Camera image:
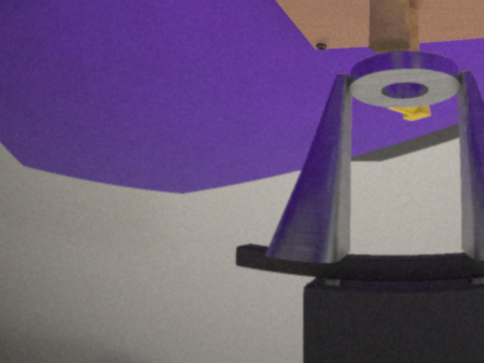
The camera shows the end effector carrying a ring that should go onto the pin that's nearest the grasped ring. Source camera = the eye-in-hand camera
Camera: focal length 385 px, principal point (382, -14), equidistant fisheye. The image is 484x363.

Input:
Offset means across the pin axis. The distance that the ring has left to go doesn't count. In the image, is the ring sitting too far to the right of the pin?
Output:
Yes

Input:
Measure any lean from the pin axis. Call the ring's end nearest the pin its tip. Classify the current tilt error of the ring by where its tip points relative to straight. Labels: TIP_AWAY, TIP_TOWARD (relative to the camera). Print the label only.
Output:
TIP_AWAY
